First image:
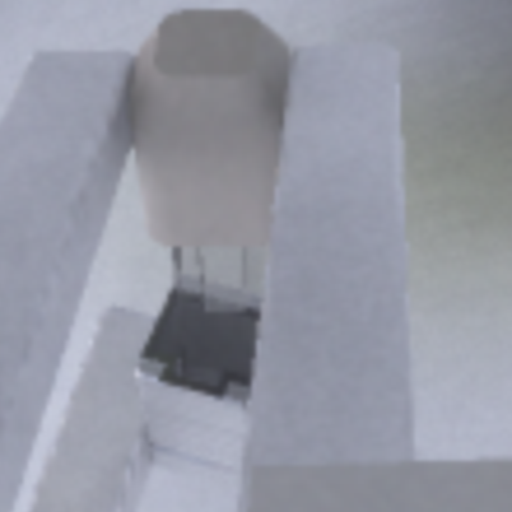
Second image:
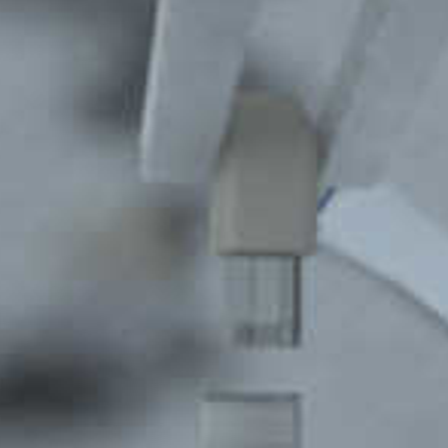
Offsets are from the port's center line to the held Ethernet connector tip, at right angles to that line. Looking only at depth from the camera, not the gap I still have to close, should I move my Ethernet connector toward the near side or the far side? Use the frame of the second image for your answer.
Toward the near side.
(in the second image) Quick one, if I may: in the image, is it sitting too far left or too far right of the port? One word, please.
right
